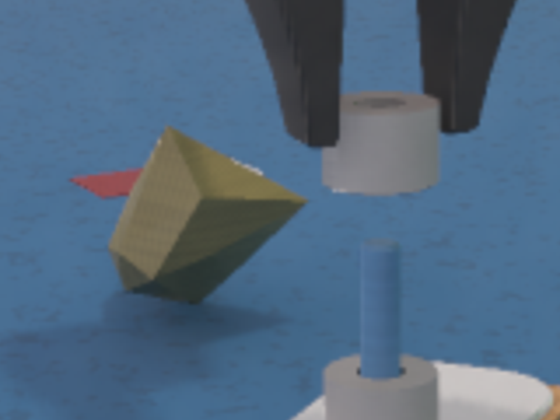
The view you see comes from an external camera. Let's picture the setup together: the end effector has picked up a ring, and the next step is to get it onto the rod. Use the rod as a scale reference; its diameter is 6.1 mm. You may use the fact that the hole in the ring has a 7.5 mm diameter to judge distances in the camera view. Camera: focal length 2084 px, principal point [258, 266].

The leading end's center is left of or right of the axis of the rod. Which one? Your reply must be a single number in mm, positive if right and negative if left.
0.1
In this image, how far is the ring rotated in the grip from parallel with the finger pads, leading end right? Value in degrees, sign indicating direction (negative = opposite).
0
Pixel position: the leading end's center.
[380, 181]
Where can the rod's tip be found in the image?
[380, 242]
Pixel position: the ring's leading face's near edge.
[380, 196]
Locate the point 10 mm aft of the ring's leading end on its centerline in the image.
[379, 114]
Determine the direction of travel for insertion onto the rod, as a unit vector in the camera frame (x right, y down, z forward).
[0.02, 0.96, 0.27]
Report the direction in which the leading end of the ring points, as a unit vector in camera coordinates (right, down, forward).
[0.02, 0.96, 0.27]
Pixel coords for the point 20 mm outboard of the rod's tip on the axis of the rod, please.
[379, 109]
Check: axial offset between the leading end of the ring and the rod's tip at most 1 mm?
no
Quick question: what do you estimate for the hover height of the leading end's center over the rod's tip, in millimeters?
9.3 mm
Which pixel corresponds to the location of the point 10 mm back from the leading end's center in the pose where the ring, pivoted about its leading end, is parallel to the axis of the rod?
[379, 114]
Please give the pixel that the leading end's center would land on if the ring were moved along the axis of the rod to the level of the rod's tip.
[380, 242]
